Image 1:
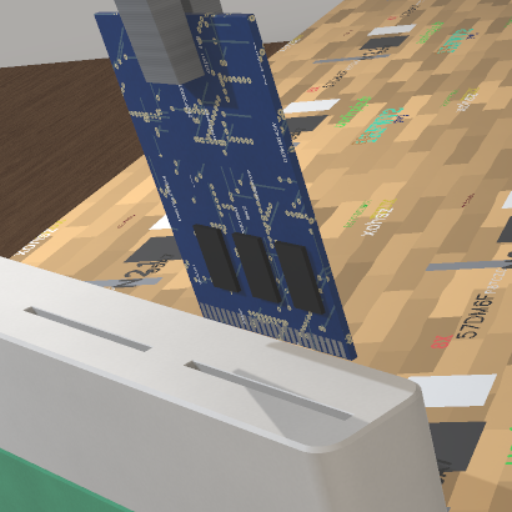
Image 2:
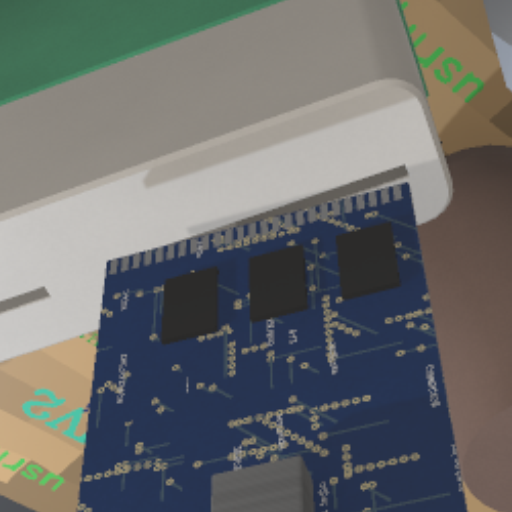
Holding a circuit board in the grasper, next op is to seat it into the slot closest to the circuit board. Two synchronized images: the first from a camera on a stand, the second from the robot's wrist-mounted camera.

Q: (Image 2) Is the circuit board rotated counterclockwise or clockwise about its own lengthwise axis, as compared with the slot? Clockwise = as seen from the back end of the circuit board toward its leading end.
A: clockwise
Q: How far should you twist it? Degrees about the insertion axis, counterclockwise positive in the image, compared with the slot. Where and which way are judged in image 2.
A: +3
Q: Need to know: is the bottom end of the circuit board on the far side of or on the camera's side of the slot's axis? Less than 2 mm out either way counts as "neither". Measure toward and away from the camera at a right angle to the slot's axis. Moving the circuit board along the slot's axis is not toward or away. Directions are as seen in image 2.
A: camera's side
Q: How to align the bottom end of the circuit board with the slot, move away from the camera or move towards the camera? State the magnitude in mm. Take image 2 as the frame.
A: 5.7 mm away
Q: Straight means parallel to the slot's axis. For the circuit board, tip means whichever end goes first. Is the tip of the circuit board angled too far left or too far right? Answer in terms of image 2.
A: Too far right
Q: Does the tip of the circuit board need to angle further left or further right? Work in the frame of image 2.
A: Further left
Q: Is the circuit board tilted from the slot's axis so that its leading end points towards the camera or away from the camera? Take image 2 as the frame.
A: towards
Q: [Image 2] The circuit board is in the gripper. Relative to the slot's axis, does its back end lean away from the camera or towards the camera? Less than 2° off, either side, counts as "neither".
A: away
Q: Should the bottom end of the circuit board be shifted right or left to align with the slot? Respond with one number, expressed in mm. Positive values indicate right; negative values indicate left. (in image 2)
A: 1.2
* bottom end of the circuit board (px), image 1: (276, 336)
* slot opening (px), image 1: (264, 388)
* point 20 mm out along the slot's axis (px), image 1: (239, 301)
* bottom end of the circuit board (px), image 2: (255, 225)
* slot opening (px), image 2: (262, 219)
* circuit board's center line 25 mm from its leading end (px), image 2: (257, 331)
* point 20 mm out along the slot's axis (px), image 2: (268, 292)
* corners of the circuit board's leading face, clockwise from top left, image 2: (110, 259), (404, 181), (406, 189), (114, 266)
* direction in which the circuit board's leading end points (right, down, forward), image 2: [-0.03, -0.69, 0.72]
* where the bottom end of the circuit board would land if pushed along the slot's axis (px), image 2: (253, 192)
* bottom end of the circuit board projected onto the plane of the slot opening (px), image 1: (286, 376)
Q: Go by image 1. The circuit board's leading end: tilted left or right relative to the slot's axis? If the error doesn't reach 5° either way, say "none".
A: none
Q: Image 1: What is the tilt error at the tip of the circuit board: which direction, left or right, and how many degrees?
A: Right, 3°
